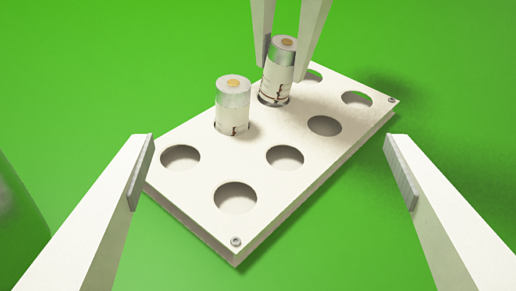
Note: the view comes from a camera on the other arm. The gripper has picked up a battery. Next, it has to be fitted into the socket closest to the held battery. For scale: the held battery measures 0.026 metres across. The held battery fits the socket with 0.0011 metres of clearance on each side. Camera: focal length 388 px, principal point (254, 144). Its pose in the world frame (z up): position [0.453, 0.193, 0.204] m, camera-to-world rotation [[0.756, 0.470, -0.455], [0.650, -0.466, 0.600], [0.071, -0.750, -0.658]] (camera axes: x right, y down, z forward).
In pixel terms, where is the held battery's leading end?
(273, 94)
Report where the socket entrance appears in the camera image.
(273, 97)
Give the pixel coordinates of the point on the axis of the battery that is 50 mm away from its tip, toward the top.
(287, 42)
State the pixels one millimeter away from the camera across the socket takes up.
0.7
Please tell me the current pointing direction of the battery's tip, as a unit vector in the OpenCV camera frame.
[-0.18, 0.71, 0.68]
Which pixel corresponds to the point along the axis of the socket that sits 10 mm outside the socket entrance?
(274, 87)
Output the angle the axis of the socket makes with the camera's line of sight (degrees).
56 deg
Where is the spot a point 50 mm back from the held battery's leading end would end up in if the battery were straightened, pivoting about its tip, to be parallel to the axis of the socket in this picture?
(280, 40)
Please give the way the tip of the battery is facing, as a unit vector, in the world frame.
[-0.11, -0.04, -0.99]
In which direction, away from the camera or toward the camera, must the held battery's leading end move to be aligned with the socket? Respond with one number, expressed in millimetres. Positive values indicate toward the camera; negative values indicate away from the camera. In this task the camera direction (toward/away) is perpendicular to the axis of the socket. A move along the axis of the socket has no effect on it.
-0.8
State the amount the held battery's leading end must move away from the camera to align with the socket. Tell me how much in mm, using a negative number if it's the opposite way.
0.8
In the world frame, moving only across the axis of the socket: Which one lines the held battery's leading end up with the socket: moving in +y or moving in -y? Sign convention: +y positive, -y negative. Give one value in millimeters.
1.0
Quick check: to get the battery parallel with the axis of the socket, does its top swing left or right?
left
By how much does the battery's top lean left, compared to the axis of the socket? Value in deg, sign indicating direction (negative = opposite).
-6
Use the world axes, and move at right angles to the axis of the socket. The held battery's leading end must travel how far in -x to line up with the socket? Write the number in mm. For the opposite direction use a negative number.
0.0
